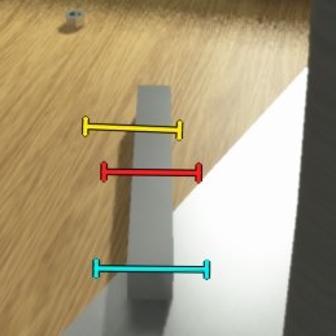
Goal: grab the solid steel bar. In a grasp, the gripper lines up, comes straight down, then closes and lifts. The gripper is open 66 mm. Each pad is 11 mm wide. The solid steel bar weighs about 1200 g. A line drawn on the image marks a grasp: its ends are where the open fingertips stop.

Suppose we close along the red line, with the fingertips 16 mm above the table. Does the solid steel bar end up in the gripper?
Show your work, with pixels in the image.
Open fingertips: (103, 171) and (198, 173)
Way in: clear.
The fingers overlap it by 10 mm from their tips.
Width at the pads: 26 mm
Once gripped, the pads press on it head-on.
Weight: about 1200 g
Center of mass: (152, 175), 1 mm horizontally from the middle of where it's gripped
The pads can hold that.
Answer: Yes.
